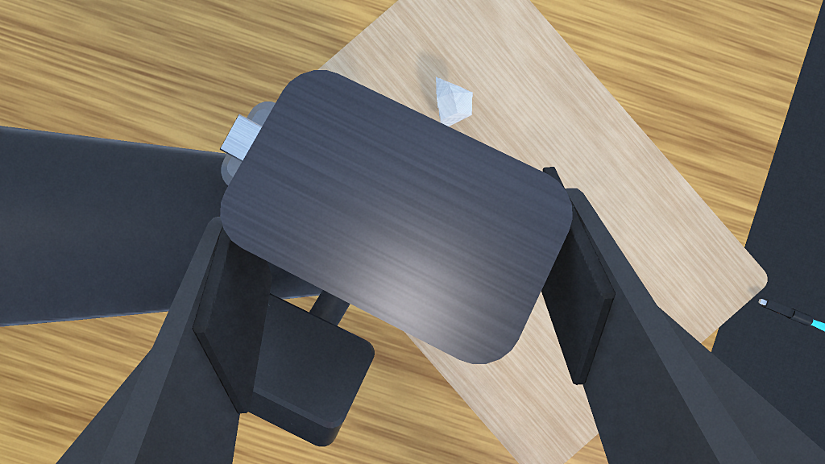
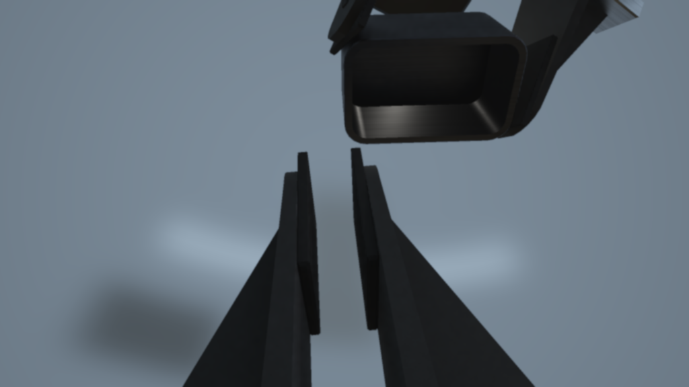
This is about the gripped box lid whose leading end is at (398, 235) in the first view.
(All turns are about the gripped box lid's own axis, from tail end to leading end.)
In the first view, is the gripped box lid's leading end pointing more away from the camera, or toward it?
Away
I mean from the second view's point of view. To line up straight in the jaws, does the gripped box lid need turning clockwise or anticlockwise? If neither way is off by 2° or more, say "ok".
Clockwise
